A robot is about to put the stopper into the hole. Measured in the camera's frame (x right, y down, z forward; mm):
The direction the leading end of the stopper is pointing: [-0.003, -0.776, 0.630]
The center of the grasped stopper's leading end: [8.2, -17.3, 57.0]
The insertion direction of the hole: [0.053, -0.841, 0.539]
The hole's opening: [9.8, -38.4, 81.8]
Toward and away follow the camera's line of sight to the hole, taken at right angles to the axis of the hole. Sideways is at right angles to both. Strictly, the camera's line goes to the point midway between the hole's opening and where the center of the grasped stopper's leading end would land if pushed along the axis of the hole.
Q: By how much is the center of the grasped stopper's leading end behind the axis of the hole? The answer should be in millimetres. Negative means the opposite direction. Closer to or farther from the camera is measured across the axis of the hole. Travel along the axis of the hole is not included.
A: -9.4
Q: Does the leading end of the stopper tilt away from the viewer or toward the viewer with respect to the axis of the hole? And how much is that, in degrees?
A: Away, 6°
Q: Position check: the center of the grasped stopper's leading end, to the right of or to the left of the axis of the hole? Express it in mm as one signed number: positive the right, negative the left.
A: 1.2
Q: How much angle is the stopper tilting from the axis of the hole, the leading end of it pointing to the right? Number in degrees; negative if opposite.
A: -4
